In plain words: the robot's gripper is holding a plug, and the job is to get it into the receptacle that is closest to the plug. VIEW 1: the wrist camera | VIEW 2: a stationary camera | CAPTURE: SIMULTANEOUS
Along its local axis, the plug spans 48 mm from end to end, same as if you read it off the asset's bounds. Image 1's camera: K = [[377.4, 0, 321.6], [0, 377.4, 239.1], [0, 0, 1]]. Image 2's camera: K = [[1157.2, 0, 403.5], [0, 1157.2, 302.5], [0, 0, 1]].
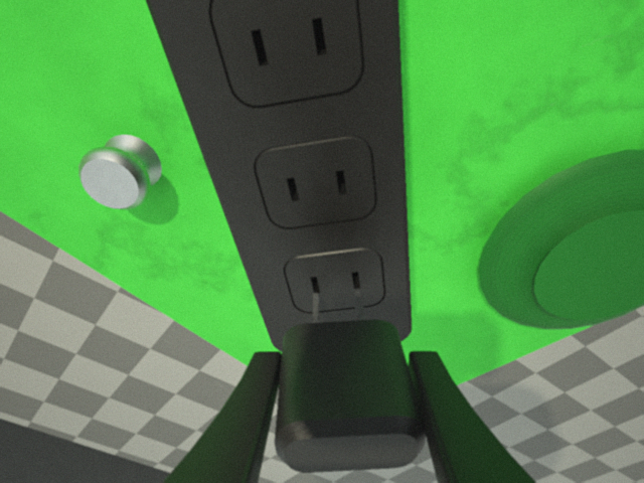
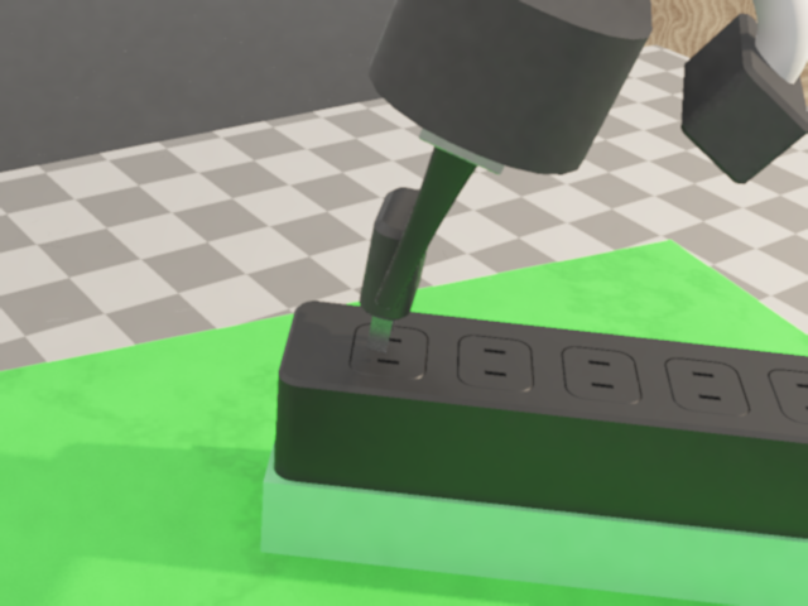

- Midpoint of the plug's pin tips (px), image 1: (336, 299)
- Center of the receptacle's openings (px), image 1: (335, 282)
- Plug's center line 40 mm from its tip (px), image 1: (347, 418)
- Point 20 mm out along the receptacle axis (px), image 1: (337, 333)
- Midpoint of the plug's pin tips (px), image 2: (380, 338)
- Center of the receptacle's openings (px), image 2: (389, 350)
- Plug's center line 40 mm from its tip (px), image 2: (402, 230)
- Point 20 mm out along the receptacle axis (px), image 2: (395, 296)
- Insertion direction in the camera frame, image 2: [-0.09, 0.85, 0.51]
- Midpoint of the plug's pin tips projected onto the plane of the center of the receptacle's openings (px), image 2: (379, 349)
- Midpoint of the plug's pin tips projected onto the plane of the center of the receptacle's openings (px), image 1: (336, 290)
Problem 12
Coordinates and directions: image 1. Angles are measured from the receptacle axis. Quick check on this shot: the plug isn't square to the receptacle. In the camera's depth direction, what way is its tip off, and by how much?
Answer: Away from the camera, 5.3°
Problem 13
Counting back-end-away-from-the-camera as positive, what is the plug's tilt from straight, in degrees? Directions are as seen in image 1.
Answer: -5.3 degrees
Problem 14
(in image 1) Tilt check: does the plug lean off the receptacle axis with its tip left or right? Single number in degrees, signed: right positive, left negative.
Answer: -2.1
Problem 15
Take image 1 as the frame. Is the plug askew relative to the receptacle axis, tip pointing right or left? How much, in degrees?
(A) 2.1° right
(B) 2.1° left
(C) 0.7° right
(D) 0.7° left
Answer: B
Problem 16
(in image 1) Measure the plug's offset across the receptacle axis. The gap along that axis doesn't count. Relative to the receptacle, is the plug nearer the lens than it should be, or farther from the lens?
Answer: Farther
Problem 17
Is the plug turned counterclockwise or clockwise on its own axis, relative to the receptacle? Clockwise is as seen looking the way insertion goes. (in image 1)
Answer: Clockwise
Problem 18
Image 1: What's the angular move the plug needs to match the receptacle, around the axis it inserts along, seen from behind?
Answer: 6.7 degrees counterclockwise
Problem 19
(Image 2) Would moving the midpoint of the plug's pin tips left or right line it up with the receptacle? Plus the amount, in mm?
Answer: Right, 3.3 mm
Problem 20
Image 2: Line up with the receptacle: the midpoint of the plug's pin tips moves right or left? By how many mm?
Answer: Right, 3.3 mm
